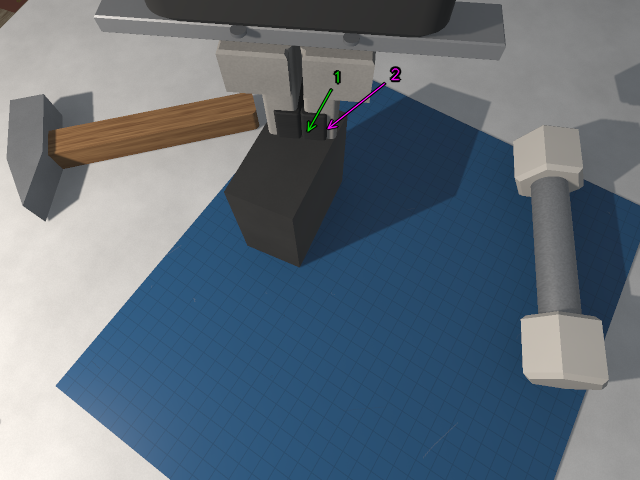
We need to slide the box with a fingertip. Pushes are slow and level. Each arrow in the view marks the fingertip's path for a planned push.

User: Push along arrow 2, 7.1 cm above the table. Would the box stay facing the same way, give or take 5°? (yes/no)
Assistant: yes

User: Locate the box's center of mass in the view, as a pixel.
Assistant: [293, 185]
